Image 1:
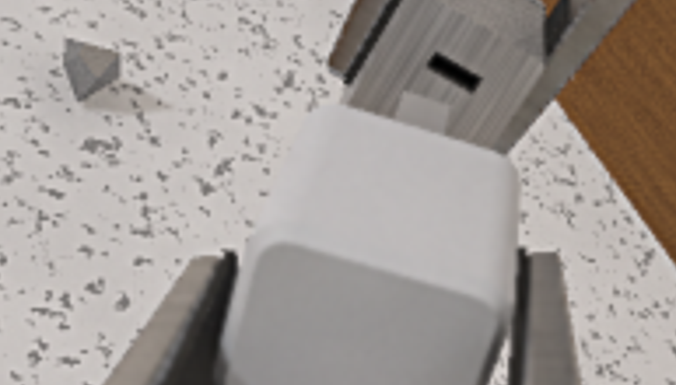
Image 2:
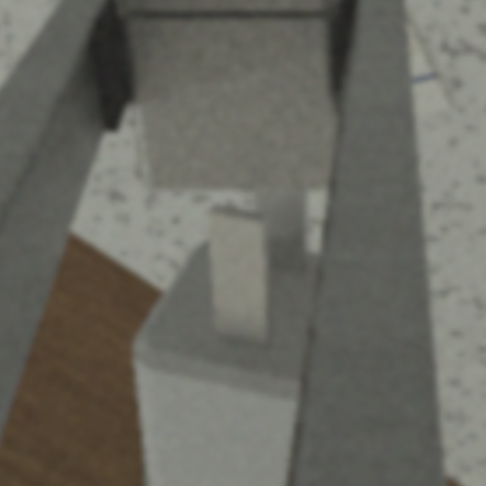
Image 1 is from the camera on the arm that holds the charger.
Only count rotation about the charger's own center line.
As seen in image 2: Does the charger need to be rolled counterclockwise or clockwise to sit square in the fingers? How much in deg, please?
Clockwise, 20°
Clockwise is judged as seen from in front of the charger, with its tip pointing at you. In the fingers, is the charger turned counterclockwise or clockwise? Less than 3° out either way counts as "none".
Counterclockwise
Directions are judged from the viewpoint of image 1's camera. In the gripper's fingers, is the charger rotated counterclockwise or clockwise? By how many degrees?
Clockwise, 20°
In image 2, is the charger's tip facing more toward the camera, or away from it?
Toward
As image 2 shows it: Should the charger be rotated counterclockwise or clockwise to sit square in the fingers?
Clockwise
